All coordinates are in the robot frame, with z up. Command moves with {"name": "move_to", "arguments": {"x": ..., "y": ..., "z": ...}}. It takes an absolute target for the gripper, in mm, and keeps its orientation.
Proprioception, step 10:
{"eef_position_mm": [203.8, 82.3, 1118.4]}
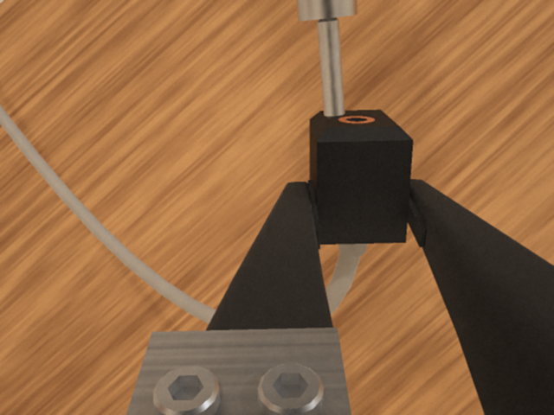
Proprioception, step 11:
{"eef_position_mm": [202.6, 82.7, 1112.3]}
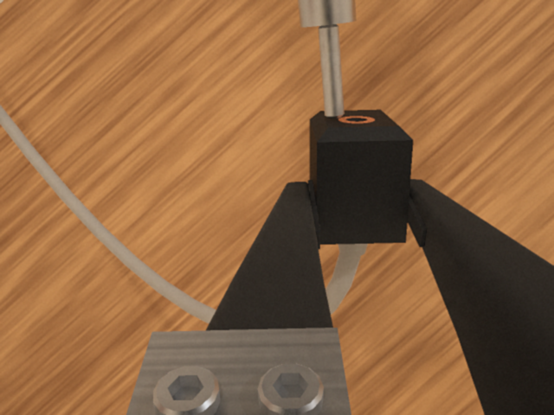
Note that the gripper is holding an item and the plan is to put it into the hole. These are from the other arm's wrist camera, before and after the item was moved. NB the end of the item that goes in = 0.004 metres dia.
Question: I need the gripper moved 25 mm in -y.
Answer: {"name": "move_to", "arguments": {"x": 202.6, "y": 57.7, "z": 1112.3}}
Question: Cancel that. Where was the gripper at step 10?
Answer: [203.8, 82.3, 1118.4]
